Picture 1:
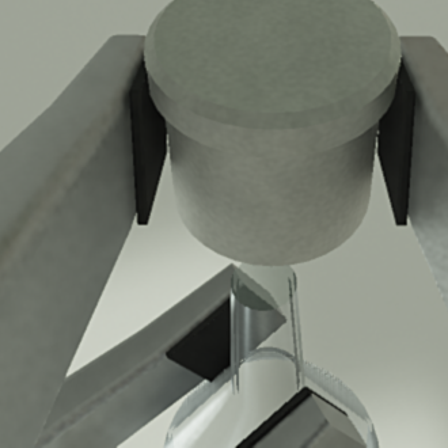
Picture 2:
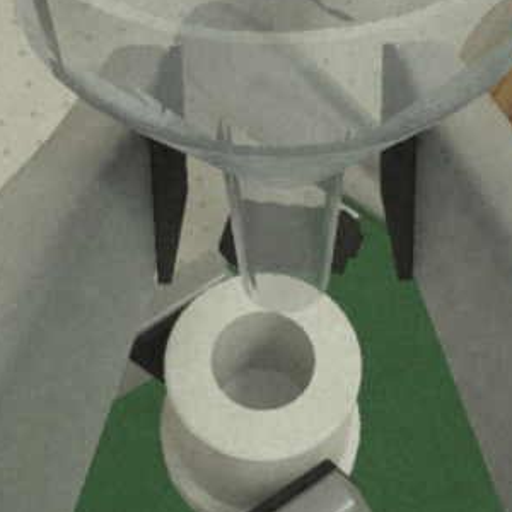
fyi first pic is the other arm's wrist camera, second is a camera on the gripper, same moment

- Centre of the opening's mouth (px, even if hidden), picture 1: (272,187)
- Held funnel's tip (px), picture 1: (263,282)
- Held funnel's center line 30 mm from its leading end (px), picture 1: (268,399)
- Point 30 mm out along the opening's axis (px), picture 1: (271,326)
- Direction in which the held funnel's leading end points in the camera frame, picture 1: [-0.02, -0.81, -0.58]
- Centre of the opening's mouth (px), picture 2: (263,359)
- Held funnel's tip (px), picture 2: (285,273)
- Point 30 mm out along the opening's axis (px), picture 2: (268,228)
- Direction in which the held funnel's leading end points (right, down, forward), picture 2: [0.00, 0.67, 0.74]
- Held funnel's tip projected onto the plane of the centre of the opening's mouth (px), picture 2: (278,361)
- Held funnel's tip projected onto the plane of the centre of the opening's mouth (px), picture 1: (263,177)

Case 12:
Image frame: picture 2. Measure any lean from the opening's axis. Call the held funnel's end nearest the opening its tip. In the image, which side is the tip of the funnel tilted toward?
Right

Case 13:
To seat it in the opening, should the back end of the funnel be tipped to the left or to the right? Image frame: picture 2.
right

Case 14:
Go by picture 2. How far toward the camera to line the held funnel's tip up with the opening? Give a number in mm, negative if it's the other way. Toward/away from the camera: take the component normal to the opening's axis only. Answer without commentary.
-0.2

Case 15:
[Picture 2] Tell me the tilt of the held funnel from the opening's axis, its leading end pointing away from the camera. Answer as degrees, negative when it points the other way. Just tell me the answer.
0

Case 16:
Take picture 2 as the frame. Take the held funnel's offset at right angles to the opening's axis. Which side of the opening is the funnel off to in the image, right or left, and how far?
Right, 1.9 mm

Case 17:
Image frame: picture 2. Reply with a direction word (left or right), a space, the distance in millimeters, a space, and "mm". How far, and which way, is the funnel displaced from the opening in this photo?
right 1.9 mm
